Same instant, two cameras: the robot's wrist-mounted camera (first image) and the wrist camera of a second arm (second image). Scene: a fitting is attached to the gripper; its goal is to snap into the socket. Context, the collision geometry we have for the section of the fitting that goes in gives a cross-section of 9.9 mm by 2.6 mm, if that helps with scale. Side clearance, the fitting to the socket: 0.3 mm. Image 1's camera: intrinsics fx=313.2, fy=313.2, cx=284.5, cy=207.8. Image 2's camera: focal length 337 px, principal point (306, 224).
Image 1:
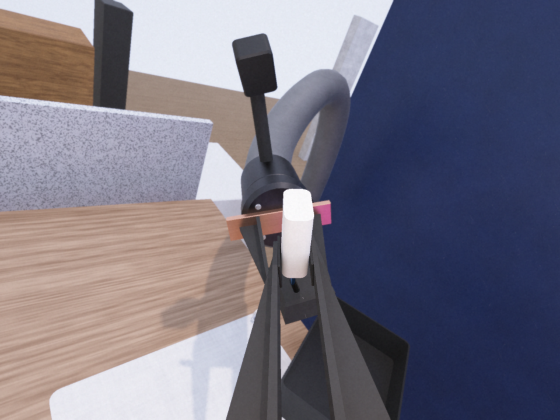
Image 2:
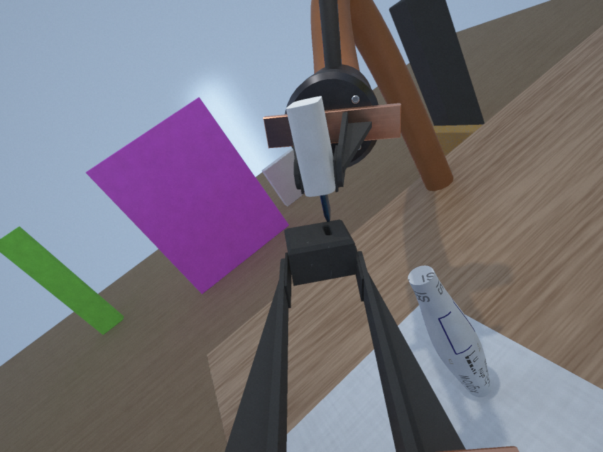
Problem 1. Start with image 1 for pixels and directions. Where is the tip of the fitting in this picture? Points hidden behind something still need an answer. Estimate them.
(292, 280)
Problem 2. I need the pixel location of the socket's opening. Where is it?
(294, 285)
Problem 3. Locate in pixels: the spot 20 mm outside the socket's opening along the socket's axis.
(293, 261)
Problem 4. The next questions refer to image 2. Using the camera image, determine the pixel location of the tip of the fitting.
(328, 219)
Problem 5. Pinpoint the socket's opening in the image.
(327, 230)
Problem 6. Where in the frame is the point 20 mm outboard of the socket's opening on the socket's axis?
(323, 191)
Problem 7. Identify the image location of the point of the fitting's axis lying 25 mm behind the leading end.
(318, 170)
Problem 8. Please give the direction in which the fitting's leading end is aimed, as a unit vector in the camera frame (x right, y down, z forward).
[0.21, 0.88, 0.42]
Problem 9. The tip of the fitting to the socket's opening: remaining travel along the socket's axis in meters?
0.0052 m
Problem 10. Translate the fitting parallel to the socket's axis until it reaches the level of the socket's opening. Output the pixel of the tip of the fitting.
(329, 228)
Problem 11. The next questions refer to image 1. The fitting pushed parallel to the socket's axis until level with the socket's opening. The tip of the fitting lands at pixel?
(292, 286)
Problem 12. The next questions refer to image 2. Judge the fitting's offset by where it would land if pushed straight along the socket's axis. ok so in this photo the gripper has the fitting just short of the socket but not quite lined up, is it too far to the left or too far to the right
too far to the right
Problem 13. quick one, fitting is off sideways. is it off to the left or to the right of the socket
to the right
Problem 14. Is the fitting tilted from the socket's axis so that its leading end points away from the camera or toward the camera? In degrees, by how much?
0°
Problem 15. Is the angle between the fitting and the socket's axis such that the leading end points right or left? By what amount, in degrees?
right, 5°
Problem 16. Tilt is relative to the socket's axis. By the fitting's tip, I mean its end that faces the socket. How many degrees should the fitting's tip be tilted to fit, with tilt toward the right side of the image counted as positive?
-5°
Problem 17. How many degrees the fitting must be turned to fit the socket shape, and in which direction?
15° counterclockwise
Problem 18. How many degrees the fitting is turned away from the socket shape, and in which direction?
15° clockwise
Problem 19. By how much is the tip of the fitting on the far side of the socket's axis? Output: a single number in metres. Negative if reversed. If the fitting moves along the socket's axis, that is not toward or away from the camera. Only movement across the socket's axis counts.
0.0010
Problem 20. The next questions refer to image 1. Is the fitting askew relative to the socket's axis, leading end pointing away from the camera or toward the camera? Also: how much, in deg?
0°
